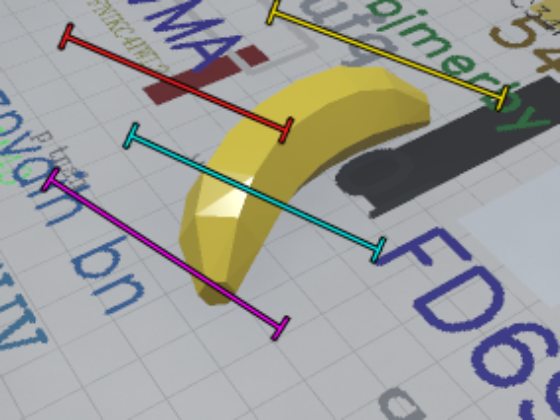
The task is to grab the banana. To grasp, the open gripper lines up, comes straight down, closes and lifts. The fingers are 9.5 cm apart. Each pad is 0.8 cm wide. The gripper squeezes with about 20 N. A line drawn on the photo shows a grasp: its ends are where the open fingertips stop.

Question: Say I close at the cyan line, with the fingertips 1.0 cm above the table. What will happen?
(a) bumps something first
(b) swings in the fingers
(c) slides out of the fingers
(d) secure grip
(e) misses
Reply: d
